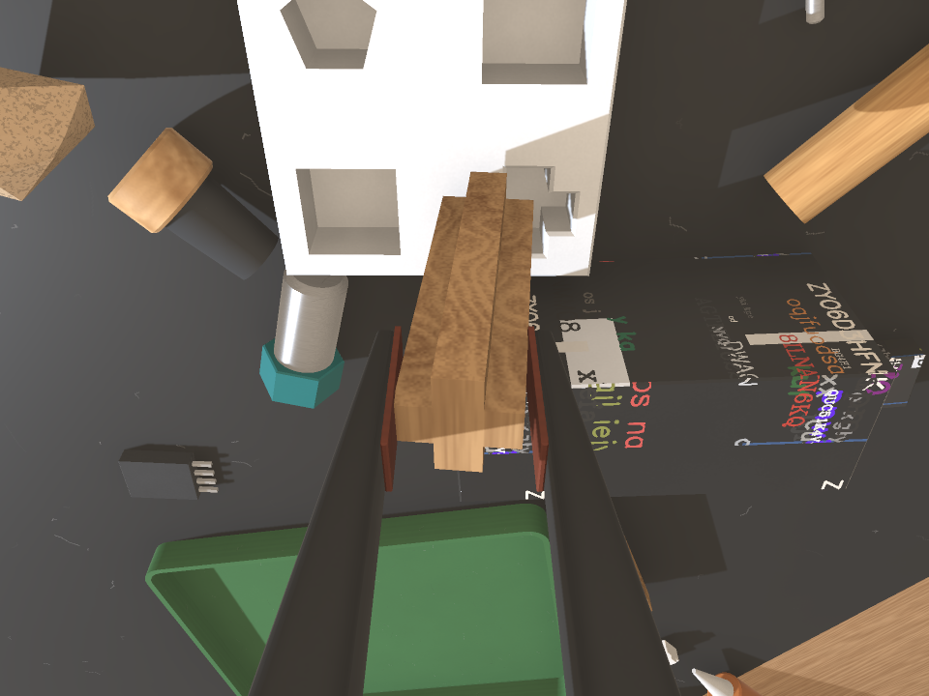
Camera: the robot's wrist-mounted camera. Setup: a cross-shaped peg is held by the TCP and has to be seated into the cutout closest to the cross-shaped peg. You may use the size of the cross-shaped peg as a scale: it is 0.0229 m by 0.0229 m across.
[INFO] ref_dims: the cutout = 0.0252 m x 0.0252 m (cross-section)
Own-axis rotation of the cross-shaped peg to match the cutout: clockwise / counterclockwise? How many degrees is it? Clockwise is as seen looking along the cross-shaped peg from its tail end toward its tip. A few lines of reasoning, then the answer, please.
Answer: Across its tip, its midline runs from (443, 211) to (532, 215)
Matched to the cutout, that would run from (443, 211) to (532, 215)
So it's rolled about 0°
Answer: 0 degrees
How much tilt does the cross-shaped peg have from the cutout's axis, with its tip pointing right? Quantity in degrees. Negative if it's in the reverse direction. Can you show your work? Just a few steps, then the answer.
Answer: Tip at (487, 213)
50 mm back along its center line: (470, 337)
If it were straight, that would be at (494, 333)
The difference has a component of 23.9 px left
At about 4.96 px/mm, that's 23.9 / 4.96 = 4.8 mm
Its tail end leans asin(4.8 / 50) = 6° that way, so its tip points right
Answer: 6
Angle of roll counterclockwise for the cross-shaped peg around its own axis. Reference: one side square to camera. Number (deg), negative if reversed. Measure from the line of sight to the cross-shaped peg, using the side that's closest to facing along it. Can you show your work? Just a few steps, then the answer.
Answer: Across its tip, its midline runs from (443, 211) to (532, 215)
Square to the camera, that would run from (443, 207) to (532, 219)
So it's rolled about 6° counterclockwise
Answer: 6
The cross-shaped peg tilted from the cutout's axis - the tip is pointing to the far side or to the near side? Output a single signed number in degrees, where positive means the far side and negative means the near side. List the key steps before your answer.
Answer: Tip at (487, 213)
50 mm back along its center line: (470, 337)
If it were straight, that would be at (494, 333)
The difference has a component of 1.7 px to the far side
At about 3.92 px/mm, that's 1.7 / 3.92 = 0.4 mm
Its tail end leans asin(0.4 / 50) = 0° that way
Answer: 0
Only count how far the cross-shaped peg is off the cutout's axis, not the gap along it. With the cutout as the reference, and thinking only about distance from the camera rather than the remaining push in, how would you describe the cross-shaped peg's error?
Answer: Closer to the camera than the target
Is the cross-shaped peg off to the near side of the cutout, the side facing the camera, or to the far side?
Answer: near
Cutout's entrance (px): (526, 214)
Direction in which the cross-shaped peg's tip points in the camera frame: [0.09, -0.64, 0.76]
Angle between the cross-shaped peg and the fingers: 6 degrees
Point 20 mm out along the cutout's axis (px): (531, 254)
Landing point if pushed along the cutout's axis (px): (487, 204)
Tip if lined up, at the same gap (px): (527, 223)
